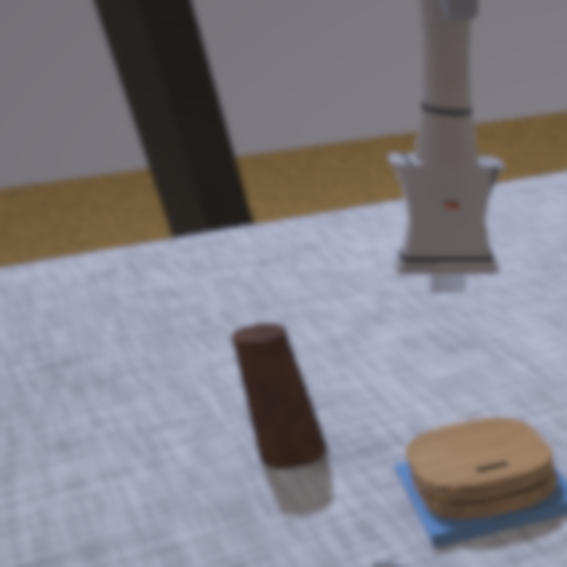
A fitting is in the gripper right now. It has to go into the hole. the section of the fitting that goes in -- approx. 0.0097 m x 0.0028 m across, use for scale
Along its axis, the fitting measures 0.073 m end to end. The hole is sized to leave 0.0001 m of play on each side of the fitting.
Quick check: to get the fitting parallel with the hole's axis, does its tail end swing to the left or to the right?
left

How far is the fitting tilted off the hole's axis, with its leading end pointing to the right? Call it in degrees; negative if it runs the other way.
-10

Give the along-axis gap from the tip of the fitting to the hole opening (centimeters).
5.1

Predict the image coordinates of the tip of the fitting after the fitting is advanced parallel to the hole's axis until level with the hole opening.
(480, 475)

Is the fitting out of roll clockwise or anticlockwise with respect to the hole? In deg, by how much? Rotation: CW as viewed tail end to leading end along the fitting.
Can't tell exactly from this view: probably between 24° clockwise and 13° anticlockwise. A closer look or another angle would help.

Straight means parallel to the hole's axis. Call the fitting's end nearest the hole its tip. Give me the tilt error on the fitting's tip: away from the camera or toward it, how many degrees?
Away from the camera, 8°

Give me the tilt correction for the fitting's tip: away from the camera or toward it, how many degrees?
Toward the camera, 8°

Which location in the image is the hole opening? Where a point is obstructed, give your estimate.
(491, 466)

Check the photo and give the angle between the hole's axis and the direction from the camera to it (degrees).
66

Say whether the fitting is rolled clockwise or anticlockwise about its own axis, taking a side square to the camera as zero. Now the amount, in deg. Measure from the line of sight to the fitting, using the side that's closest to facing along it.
Hard to tell from this view: somewhere between 7° clockwise and 30° anticlockwise. A closer look or another angle would help.

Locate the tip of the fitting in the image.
(447, 291)

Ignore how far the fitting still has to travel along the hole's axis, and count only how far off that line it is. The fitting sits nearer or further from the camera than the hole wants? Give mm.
Nearer, 5 mm.

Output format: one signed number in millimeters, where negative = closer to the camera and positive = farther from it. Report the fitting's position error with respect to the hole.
-5

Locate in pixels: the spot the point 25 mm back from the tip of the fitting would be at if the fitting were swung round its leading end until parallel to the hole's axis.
(428, 183)
